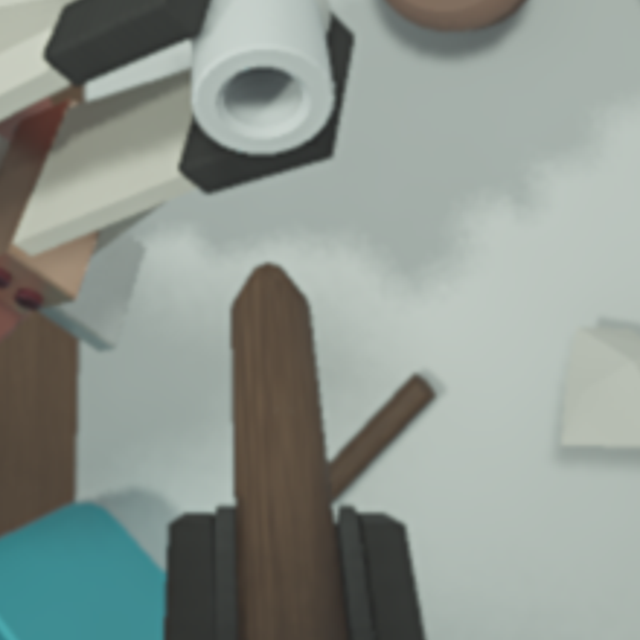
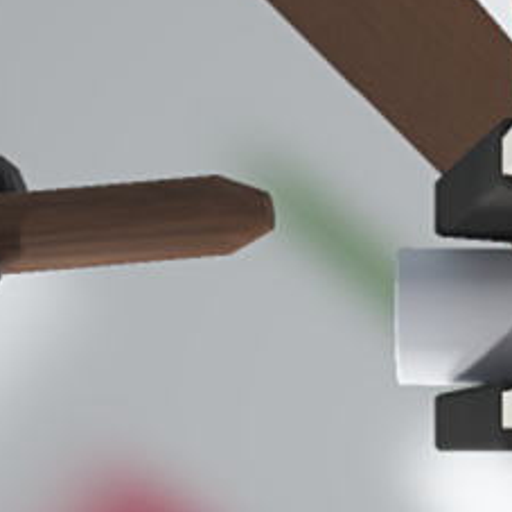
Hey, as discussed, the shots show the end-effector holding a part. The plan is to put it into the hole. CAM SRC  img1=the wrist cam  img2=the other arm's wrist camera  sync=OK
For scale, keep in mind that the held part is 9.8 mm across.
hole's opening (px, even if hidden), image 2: (398,316)
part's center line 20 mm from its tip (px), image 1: (277,409)
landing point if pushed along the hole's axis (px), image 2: (394,212)
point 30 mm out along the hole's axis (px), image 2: (176,315)
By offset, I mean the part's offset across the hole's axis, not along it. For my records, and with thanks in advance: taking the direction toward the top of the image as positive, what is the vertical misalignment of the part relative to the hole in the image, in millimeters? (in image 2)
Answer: +13.3 mm
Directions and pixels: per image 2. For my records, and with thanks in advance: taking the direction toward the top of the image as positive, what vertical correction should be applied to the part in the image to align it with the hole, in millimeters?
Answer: -13.3 mm
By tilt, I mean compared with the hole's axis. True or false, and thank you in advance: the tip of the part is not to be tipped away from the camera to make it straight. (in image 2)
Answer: False
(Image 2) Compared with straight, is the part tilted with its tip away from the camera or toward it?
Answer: It's tilted with its tip toward the camera.
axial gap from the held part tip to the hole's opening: 15.5 mm
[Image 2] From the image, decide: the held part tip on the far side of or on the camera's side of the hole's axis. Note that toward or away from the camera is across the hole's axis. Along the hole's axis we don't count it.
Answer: camera's side
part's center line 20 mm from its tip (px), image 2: (112,225)
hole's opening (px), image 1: (263,102)
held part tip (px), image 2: (270,211)
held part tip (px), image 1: (268,276)
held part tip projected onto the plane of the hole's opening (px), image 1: (261,186)
